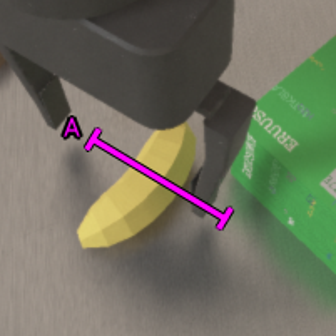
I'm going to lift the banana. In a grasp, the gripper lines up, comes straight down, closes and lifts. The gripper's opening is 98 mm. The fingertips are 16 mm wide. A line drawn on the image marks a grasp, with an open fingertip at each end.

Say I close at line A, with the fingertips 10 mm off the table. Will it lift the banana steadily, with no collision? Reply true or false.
true
